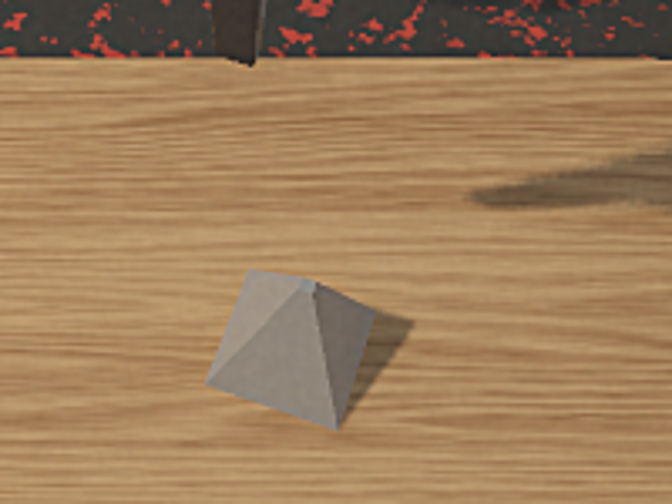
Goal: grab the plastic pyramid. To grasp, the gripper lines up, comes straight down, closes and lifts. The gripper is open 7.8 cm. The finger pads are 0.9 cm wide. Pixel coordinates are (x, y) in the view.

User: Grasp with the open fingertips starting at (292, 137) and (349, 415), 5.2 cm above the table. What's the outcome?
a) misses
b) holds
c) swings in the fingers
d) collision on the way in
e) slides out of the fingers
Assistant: a
